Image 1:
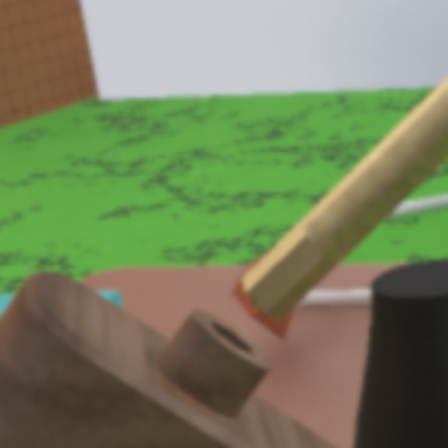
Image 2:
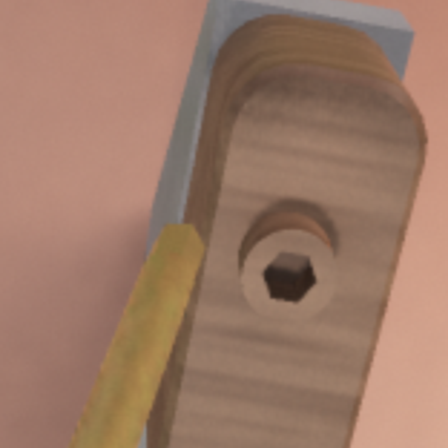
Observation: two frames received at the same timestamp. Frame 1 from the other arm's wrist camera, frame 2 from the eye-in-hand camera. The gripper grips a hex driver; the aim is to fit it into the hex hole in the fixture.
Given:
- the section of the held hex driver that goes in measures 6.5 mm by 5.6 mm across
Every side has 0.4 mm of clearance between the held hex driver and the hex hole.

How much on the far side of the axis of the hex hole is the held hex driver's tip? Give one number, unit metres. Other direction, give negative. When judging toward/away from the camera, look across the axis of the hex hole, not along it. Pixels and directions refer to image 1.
-0.0161
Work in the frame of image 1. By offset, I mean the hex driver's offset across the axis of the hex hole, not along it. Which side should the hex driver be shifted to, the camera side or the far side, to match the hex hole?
The far side, 16.1 mm.
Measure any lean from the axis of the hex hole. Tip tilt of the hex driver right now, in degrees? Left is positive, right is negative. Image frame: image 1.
+9°
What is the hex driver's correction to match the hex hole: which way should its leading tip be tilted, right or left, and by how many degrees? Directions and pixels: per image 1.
Right, 9 degrees
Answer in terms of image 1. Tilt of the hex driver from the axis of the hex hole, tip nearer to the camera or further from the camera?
further
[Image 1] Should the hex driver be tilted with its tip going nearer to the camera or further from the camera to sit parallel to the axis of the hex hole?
nearer
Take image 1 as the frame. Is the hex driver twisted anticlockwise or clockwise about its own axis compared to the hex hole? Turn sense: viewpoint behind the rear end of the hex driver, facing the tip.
anticlockwise
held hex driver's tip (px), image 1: [259, 301]
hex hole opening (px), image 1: [232, 338]
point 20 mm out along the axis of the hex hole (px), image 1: [327, 211]
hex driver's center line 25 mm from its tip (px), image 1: [416, 148]
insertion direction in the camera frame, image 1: [-0.60, 0.79, 0.12]
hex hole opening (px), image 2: [289, 277]
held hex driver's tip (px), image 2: [179, 244]
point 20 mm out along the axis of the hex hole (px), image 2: [303, 330]
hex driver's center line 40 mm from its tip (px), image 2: [124, 392]
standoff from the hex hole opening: 0.0084 m
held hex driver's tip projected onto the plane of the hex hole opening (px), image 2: [177, 224]
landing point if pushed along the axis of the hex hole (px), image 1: [216, 360]
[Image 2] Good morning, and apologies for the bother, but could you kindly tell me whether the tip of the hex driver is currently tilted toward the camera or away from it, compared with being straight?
Toward
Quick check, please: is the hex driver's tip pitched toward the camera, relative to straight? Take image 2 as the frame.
Yes
